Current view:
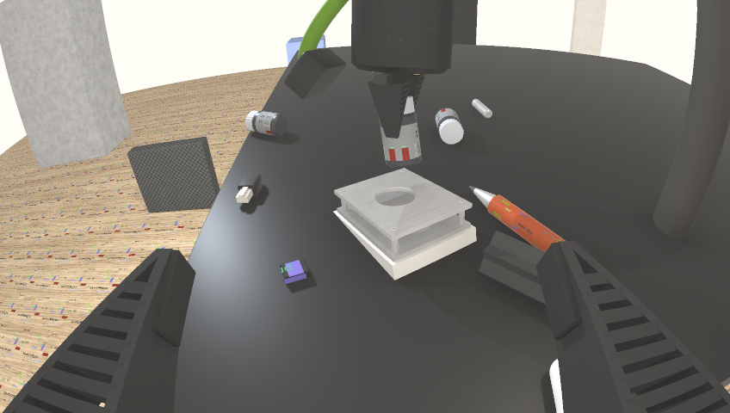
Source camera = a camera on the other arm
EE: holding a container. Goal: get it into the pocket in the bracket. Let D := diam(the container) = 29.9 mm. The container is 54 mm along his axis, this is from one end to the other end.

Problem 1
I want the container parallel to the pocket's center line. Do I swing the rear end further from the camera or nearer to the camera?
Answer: nearer

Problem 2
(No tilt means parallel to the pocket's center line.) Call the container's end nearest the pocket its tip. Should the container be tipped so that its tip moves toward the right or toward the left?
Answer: Its tip should move toward the left.

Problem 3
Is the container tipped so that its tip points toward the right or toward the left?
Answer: Its tip points toward the right.

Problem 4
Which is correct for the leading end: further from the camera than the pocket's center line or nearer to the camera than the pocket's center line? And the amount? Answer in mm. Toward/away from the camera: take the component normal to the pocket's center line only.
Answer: further, 21.9 mm
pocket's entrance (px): (395, 195)
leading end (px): (404, 163)
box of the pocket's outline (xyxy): [375, 187, 415, 205]
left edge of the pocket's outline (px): (375, 197)
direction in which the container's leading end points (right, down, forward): [0.16, 0.93, 0.34]
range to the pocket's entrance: 29.1 cm

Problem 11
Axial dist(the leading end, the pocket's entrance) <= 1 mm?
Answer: no
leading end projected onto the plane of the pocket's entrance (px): (405, 183)
